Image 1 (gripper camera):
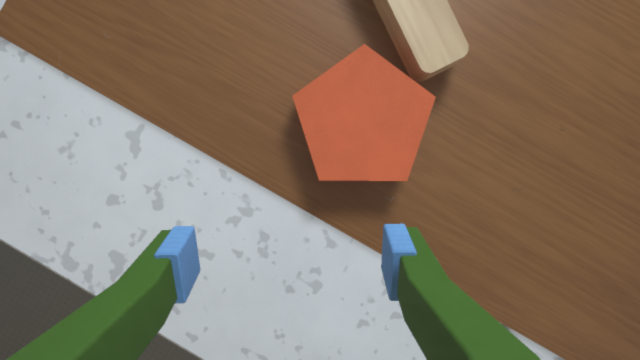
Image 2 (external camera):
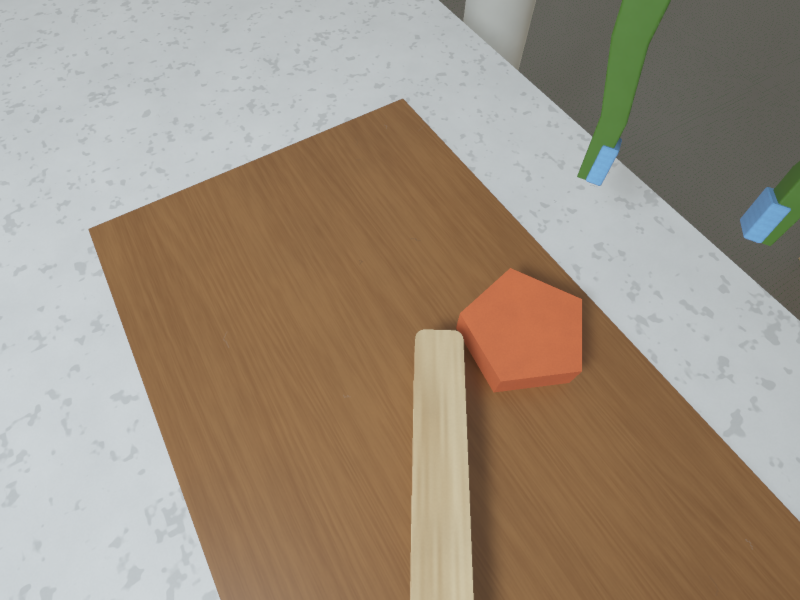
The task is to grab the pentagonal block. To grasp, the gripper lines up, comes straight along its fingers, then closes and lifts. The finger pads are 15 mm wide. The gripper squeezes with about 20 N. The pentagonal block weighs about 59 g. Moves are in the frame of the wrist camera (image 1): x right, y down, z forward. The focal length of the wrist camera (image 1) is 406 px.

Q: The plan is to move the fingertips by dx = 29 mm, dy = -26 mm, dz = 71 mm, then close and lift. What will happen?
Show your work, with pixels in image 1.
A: Open fingertips: (297, 173) and (417, 172)
Their height above the table: 15 mm
Way in: clear.
The fingers overlap it by 7 mm from their tips.
Width at the pads: 49 mm
Once gripped, the pads press on it about 20° from head-on.
Weight: about 59 g
Center of mass: (361, 122)
The pads can hold that.
Answer: It's held firmly, and lifts cleanly.

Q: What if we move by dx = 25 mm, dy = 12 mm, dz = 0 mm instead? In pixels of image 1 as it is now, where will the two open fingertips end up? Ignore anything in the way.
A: (275, 286) and (458, 284)

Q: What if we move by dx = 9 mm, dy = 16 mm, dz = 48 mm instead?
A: (249, 266) and (384, 264)

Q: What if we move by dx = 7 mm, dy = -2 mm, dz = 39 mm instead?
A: (242, 229) and (384, 228)

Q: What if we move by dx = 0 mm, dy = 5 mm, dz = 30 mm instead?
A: (220, 247) and (370, 246)

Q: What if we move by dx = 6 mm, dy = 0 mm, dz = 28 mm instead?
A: (233, 236) and (385, 234)

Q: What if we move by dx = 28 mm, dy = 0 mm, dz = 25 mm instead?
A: (288, 238) and (443, 236)

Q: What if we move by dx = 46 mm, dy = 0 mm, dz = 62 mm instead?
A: (331, 227) and (457, 225)
